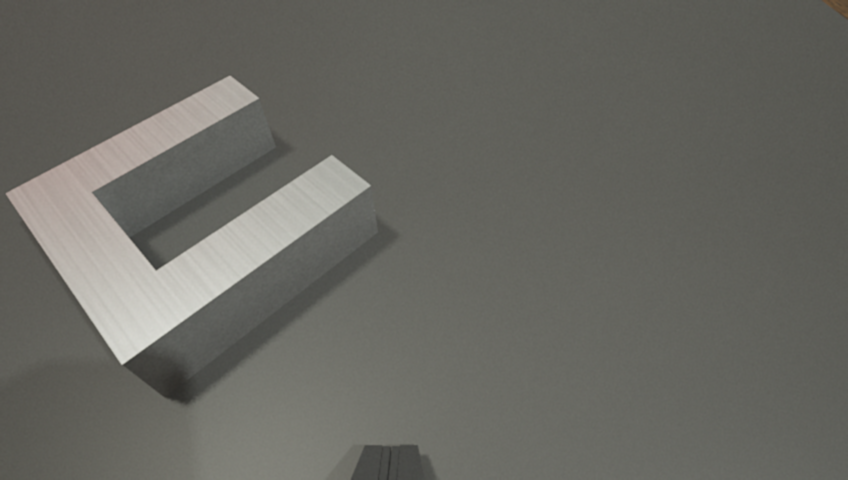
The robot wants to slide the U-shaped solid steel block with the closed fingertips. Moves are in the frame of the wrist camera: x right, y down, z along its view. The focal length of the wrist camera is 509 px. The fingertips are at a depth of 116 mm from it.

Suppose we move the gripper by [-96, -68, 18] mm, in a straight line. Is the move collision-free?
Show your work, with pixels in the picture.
Path of the gripper's tip: [391, 454] to [34, 170]
Height above the table: 4 mm to 31 mm
After 50 mm, a finger hits the U-shaped solid steel block at [202, 315].
Answer: No.

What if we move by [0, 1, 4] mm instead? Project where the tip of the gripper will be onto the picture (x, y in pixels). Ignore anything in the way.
[392, 449]

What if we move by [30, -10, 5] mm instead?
[520, 405]
